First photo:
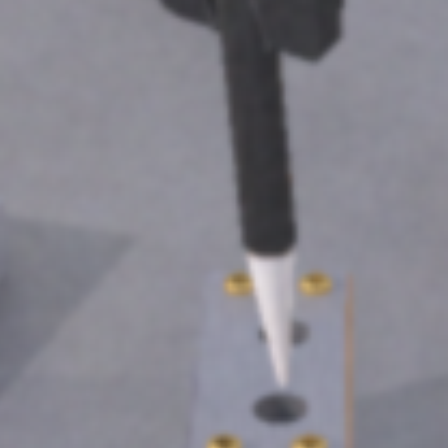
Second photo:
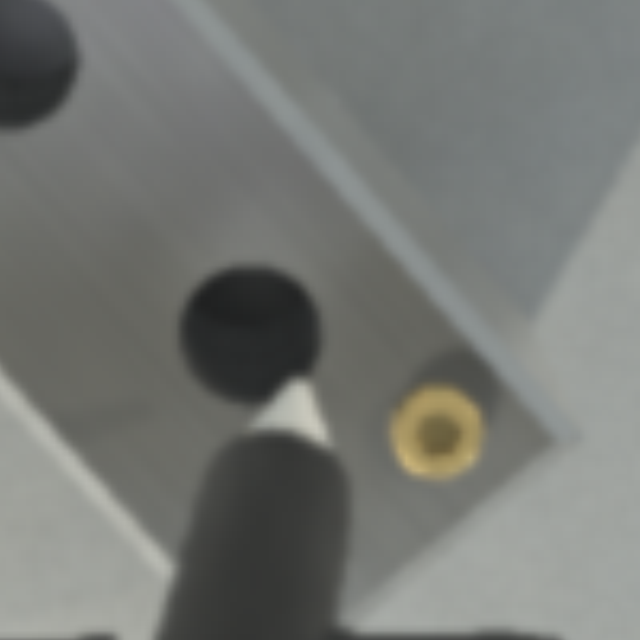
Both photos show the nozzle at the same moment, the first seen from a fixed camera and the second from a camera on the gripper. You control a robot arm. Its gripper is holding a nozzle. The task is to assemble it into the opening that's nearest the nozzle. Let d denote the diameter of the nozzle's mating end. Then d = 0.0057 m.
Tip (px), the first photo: [283, 381]
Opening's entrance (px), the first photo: [280, 408]
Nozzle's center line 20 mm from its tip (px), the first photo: [268, 230]
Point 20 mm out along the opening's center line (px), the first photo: [276, 264]
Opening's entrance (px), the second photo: [250, 335]
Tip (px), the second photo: [298, 392]
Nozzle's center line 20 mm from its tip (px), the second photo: [273, 512]
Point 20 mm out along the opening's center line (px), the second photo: [257, 438]
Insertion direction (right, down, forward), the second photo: [0.03, -0.16, 0.99]
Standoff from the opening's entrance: 5.5 mm
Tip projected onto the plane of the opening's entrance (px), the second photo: [294, 365]
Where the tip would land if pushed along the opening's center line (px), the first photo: [284, 420]

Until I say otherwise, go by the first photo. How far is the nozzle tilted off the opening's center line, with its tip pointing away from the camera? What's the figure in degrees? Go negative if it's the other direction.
-2.8

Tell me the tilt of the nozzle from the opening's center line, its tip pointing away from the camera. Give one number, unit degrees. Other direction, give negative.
-2.8

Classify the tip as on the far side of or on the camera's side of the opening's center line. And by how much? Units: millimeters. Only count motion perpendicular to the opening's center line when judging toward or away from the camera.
2.6 mm to the camera's side

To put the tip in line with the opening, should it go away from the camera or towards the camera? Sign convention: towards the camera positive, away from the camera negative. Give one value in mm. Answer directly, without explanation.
-2.6

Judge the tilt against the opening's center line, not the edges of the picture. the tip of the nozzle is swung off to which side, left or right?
right
